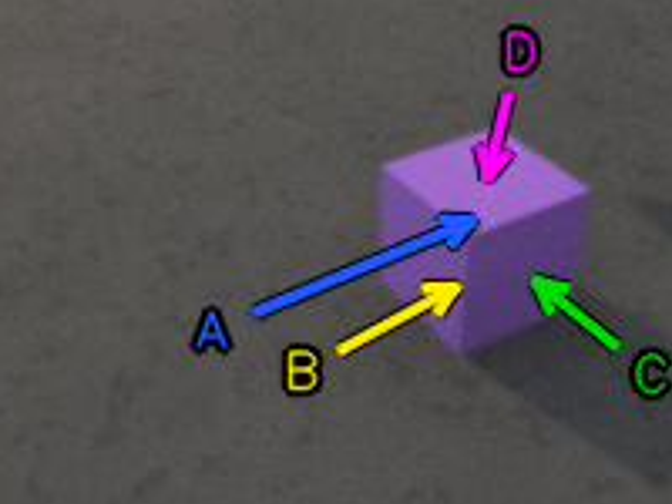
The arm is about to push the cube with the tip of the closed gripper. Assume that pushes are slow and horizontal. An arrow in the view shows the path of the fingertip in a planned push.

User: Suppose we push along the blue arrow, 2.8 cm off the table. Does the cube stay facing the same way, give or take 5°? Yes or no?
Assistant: No

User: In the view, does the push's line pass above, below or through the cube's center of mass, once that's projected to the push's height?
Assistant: Below it

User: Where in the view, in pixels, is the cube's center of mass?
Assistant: (478, 237)

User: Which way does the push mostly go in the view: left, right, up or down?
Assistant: right

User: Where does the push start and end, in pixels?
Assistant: From (256, 312) to (471, 221)
